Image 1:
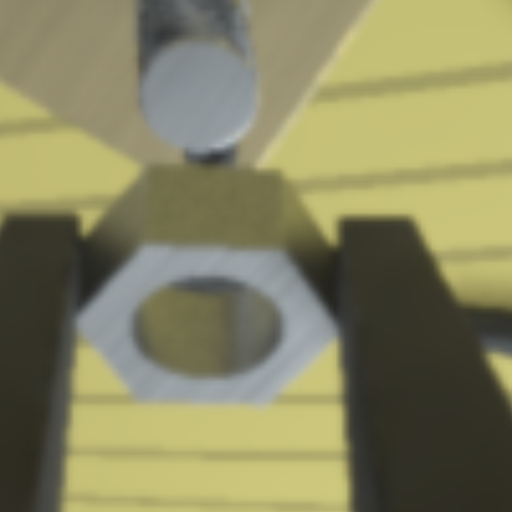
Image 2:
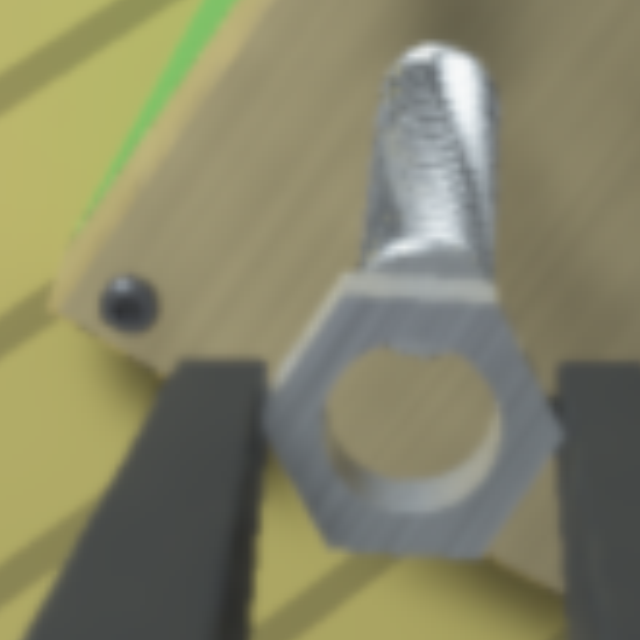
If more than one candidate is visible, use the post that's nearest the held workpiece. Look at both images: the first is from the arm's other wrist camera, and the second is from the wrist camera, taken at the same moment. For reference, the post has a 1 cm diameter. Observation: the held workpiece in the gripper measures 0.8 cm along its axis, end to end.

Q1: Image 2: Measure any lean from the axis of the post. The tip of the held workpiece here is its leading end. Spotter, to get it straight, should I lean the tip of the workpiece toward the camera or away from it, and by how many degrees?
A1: Toward the camera, 21°
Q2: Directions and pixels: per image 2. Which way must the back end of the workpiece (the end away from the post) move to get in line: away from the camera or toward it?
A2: Away from the camera
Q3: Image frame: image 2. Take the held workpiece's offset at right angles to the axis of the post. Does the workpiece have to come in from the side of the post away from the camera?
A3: No
